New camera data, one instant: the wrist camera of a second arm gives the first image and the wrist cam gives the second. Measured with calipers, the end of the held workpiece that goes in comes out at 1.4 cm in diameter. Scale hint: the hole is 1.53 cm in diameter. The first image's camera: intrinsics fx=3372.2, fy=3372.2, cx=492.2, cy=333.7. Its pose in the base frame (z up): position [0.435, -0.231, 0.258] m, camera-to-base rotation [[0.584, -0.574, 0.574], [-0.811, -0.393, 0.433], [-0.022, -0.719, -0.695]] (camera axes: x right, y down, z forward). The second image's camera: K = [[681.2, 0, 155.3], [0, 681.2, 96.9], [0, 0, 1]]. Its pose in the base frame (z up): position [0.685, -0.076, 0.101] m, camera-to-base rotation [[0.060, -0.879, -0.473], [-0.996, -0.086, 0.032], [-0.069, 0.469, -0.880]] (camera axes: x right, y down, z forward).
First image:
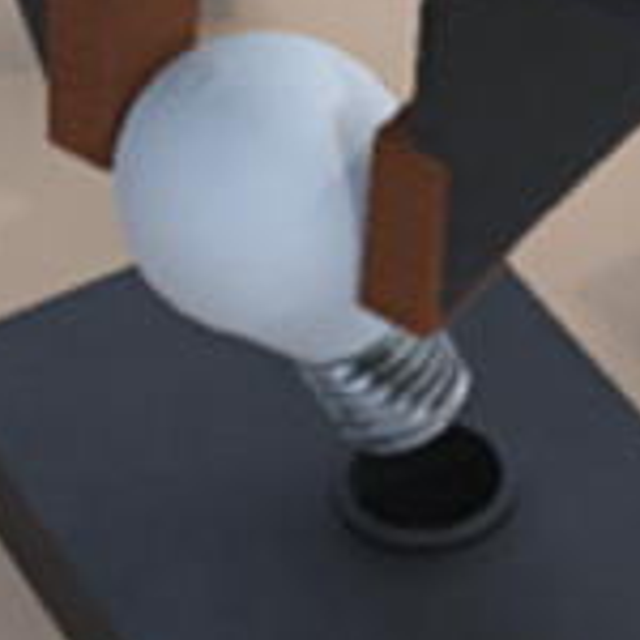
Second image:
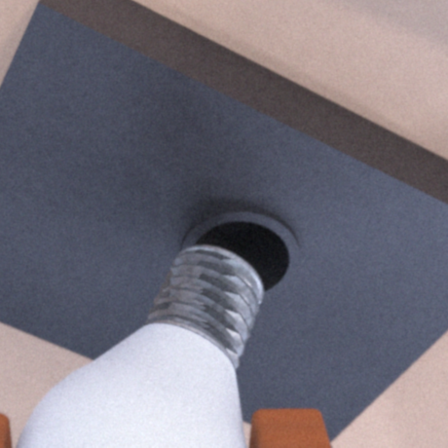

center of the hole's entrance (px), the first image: (425, 474)
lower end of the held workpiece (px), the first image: (407, 403)
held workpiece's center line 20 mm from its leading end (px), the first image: (317, 264)
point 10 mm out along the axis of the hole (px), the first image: (421, 402)
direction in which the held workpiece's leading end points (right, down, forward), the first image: [0.40, 0.66, 0.63]
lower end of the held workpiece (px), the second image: (219, 275)
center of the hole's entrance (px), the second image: (239, 260)
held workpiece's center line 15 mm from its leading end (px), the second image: (181, 364)
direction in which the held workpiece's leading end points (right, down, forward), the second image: [0.39, -0.60, 0.70]
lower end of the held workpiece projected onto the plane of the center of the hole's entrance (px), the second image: (218, 247)
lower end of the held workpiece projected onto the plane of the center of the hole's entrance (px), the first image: (409, 447)

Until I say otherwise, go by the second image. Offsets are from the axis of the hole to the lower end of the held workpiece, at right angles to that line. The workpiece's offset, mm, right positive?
-3.2 mm

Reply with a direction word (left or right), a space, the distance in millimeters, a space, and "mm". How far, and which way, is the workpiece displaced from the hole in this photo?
left 3.2 mm

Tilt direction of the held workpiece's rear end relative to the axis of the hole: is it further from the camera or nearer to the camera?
further

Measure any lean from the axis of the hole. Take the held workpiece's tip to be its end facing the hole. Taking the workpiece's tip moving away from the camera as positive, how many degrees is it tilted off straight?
-10.4°

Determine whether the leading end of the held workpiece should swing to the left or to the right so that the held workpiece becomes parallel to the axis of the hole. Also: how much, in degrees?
20.1° left

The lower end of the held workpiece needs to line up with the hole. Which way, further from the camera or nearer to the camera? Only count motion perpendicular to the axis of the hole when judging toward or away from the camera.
further

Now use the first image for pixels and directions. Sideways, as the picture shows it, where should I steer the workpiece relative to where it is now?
Further right

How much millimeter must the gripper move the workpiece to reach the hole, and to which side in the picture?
1.4 mm to the right
